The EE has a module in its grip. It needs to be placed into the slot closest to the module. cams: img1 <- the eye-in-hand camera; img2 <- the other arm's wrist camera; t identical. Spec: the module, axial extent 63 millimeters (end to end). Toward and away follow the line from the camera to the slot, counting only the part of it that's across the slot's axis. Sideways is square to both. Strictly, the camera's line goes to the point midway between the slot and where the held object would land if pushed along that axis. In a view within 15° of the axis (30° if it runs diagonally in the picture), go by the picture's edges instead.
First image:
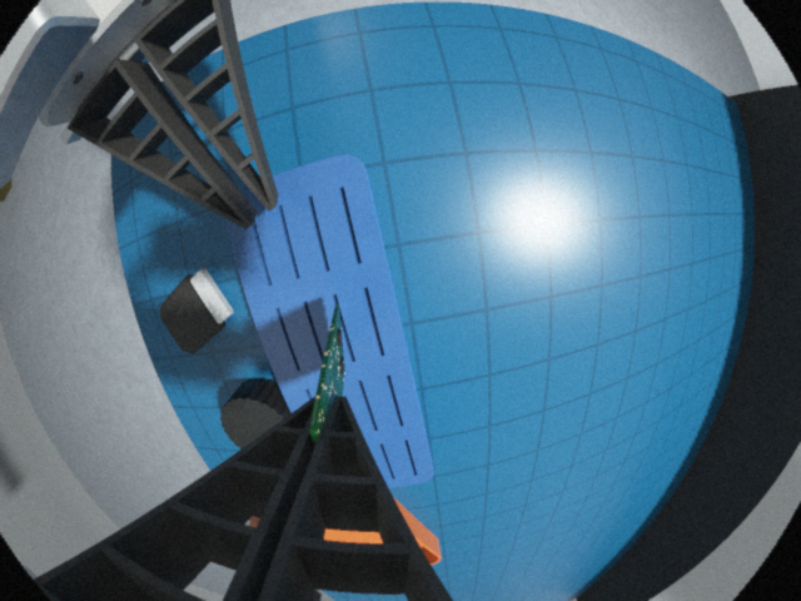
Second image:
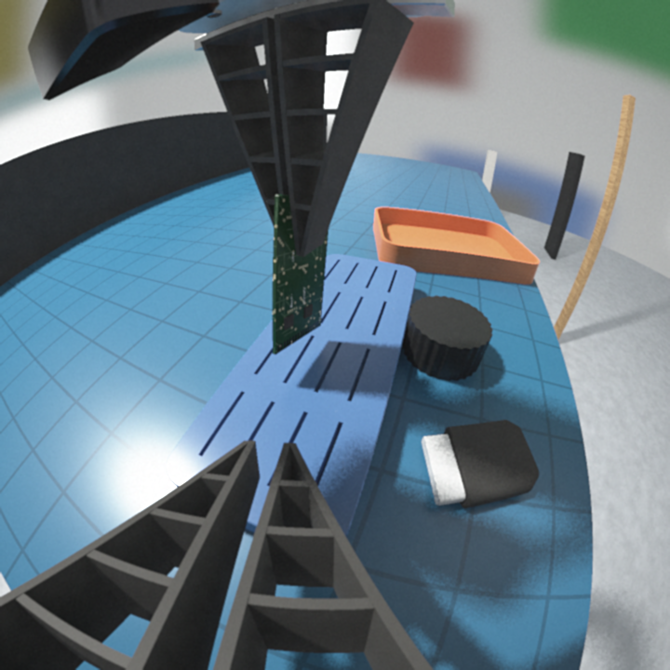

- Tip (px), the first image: (340, 339)
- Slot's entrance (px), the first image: (344, 329)
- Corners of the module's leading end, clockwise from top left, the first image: (335, 303), (339, 303), (345, 369), (341, 369)
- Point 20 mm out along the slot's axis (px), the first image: (337, 346)
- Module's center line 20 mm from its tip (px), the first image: (336, 368)
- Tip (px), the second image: (298, 338)
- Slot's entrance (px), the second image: (299, 357)
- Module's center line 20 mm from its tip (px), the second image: (300, 297)
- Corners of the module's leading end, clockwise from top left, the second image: (272, 354), (318, 325), (320, 326), (275, 355)
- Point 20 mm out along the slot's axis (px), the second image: (297, 324)
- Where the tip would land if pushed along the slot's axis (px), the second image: (300, 357)
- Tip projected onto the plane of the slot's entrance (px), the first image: (344, 329)

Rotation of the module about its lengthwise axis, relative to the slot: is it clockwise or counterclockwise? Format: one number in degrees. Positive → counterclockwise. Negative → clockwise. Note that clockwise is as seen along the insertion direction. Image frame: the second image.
-13

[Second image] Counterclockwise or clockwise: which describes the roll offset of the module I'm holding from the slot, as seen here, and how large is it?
Clockwise, 13°.

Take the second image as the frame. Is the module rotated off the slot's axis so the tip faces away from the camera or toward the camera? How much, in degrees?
Toward, 11°

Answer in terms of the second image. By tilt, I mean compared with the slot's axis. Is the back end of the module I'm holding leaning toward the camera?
No.

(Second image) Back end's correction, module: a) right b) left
b

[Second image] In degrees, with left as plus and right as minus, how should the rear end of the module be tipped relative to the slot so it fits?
+5°

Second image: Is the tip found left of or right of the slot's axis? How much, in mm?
Right, 0.1 mm

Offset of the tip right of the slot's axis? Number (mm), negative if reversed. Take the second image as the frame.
0.1

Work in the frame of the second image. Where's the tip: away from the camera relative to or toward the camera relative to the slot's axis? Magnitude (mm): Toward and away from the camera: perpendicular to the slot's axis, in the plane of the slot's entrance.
0.0 mm

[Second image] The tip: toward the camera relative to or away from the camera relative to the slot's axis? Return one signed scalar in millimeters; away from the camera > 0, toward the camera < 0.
0.0
